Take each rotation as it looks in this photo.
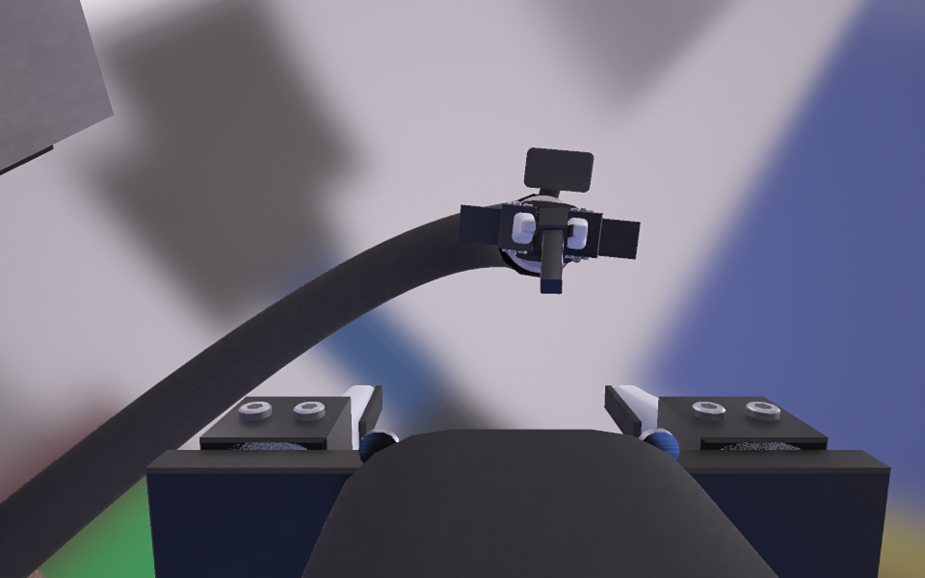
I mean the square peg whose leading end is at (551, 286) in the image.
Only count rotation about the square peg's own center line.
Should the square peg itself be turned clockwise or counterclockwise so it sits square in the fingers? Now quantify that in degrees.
8 degrees clockwise

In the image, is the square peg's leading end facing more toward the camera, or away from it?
Toward
